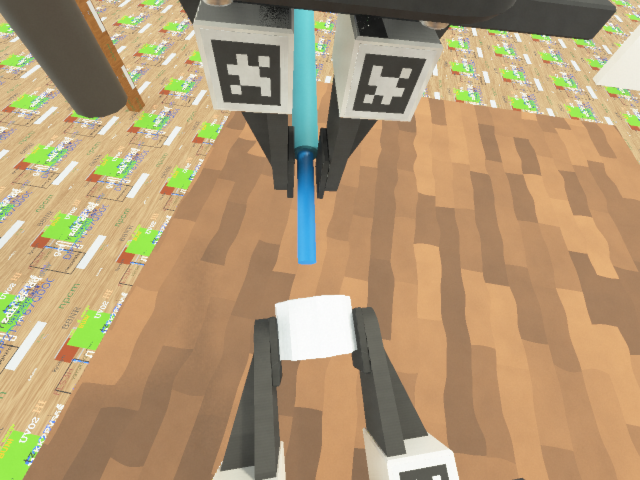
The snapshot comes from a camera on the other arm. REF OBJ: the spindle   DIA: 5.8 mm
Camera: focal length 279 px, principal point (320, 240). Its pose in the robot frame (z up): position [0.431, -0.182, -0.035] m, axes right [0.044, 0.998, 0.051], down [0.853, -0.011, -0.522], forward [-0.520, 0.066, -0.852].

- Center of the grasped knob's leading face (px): (312, 300)
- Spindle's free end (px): (307, 262)
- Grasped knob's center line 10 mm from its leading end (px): (315, 333)
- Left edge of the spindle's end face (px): (297, 262)
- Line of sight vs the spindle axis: 77°
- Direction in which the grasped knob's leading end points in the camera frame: [-0.11, -0.95, 0.29]
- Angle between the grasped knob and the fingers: 0°
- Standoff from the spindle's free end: 11.3 mm
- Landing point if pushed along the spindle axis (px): (311, 265)

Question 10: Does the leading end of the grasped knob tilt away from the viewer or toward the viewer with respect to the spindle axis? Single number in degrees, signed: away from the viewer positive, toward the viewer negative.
0

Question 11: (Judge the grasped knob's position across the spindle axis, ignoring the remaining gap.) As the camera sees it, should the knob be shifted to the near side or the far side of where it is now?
the near side

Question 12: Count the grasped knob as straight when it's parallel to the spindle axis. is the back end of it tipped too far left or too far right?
right

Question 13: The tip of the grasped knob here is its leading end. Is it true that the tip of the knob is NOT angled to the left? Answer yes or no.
no

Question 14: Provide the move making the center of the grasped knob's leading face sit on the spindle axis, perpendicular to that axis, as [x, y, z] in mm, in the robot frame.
[1.0, -1.6, 3.9]

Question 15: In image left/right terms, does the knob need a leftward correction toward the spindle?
Yes

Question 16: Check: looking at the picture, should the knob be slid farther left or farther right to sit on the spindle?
Farther left

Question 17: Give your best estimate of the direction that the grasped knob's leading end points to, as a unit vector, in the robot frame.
[-0.97, -0.08, 0.24]
